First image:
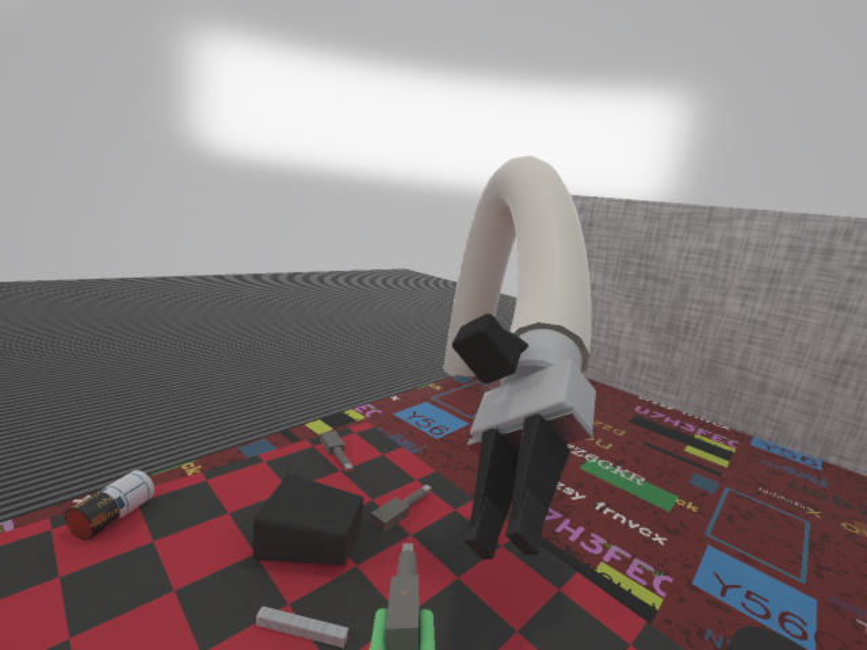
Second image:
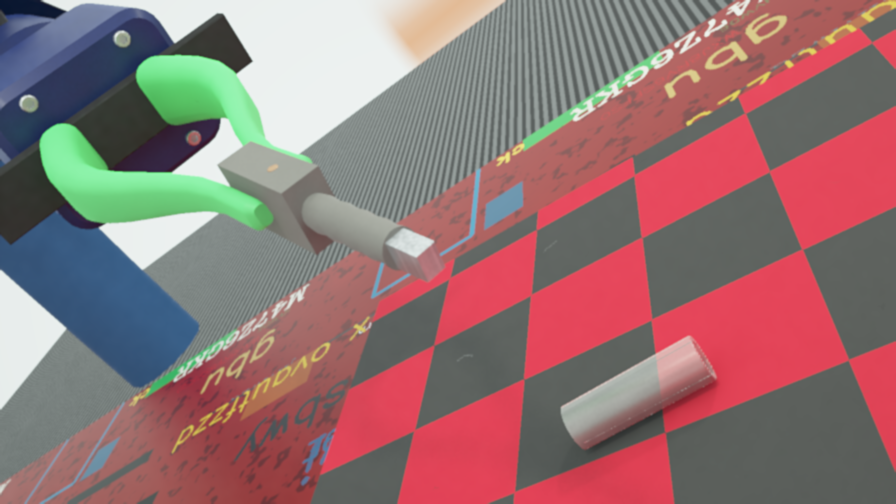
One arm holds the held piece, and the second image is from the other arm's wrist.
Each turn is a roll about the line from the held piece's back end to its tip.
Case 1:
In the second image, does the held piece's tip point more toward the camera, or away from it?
toward
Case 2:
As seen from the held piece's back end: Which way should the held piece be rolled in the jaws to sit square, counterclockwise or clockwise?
clockwise
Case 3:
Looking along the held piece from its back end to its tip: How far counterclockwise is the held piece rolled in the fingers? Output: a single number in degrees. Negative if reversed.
3
